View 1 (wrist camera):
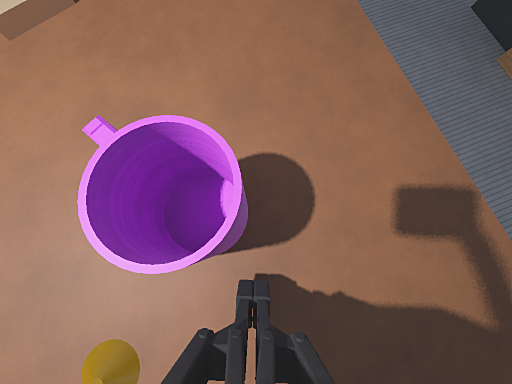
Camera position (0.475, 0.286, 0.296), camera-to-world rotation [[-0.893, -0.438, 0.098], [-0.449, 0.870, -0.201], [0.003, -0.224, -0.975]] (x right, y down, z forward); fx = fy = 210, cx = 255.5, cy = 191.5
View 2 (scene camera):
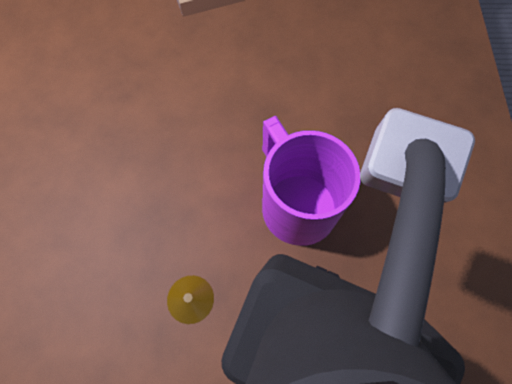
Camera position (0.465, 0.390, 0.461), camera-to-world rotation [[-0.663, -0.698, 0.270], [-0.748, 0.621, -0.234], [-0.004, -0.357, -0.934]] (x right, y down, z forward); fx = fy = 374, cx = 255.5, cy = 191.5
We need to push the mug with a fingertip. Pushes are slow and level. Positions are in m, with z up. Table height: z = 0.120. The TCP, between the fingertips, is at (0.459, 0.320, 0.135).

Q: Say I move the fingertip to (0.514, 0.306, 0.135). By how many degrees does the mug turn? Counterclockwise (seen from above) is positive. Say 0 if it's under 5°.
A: -21

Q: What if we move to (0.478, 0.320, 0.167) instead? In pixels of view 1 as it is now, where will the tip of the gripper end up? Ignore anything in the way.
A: (223, 292)

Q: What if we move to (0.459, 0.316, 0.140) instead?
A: (255, 291)

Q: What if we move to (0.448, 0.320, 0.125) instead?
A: (266, 297)

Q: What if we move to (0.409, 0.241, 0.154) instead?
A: (371, 223)
